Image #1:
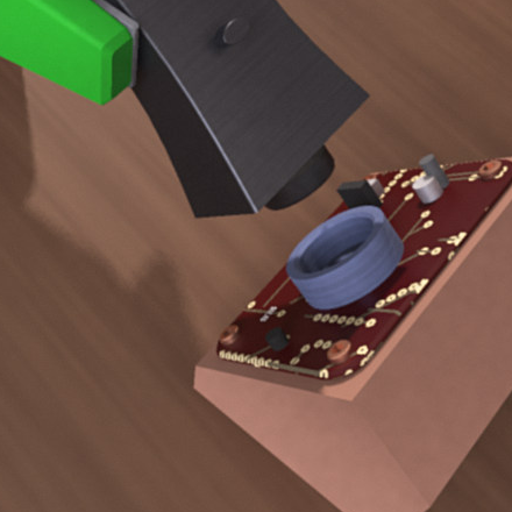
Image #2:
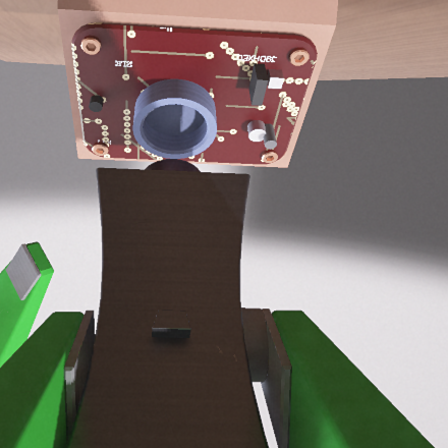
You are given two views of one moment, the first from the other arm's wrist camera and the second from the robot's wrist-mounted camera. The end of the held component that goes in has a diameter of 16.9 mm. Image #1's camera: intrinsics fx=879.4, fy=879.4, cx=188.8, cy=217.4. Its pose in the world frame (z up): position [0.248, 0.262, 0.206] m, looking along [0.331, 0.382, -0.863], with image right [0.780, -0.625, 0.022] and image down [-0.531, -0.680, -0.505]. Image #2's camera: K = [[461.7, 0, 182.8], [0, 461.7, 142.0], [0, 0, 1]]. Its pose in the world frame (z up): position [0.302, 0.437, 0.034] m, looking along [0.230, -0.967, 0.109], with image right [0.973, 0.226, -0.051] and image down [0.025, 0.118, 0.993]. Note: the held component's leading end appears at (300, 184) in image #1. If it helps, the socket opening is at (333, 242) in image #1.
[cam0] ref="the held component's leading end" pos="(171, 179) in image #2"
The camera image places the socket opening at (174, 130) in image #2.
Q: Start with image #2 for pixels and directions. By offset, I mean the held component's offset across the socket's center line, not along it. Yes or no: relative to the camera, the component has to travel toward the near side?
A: Yes
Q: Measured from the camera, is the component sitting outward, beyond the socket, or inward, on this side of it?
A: Outward
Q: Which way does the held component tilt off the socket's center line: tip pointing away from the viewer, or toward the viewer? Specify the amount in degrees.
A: 0°
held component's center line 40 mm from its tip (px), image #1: (186, 21)
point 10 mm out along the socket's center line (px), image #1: (308, 205)
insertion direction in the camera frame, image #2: [0.00, -0.71, 0.70]
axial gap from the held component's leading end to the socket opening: 15.7 mm
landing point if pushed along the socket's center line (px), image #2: (172, 137)
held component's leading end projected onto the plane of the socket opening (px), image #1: (341, 243)
